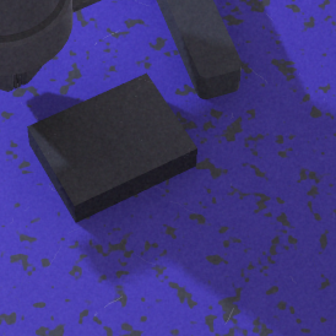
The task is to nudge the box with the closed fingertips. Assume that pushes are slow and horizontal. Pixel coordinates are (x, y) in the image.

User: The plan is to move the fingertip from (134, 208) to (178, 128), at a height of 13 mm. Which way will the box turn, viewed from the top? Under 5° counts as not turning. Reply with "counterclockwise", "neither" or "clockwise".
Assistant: counterclockwise

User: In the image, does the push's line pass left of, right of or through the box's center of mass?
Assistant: Right of it

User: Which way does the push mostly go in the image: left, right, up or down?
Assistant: up
